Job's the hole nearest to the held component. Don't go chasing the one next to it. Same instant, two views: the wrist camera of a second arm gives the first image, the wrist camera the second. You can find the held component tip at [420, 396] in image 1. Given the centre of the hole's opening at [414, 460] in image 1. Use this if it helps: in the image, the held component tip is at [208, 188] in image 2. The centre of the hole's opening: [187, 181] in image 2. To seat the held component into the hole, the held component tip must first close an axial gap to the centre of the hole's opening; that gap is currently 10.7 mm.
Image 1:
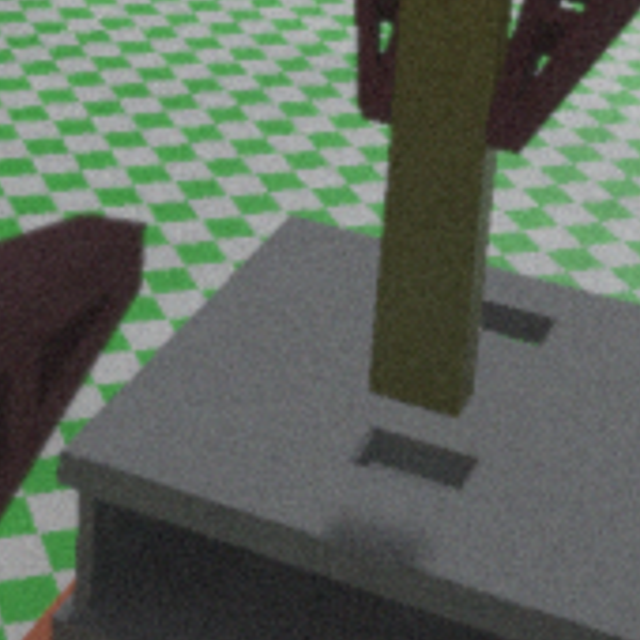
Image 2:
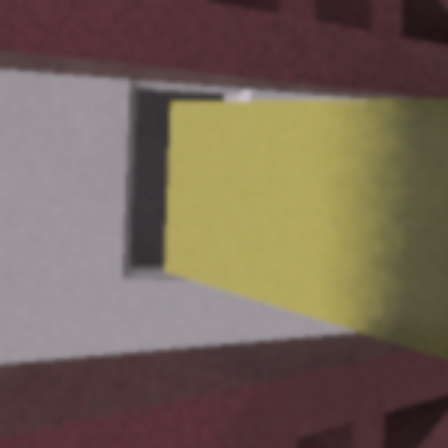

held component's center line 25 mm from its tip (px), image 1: [433, 251]
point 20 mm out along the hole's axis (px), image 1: [425, 346]
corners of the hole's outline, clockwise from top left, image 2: [138, 87], [241, 93], [234, 272], [131, 270]
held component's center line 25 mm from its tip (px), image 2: [298, 200]
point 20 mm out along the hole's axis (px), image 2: [250, 189]
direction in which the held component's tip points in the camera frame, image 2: [-0.43, -0.06, 0.90]
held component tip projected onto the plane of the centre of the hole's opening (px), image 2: [177, 184]
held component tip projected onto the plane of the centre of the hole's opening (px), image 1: [414, 456]
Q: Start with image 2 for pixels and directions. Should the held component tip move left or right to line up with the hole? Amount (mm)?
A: 1 mm right
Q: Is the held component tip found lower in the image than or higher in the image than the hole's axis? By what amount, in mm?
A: 0 mm
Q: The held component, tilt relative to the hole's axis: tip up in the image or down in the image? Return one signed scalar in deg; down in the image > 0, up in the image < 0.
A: 0
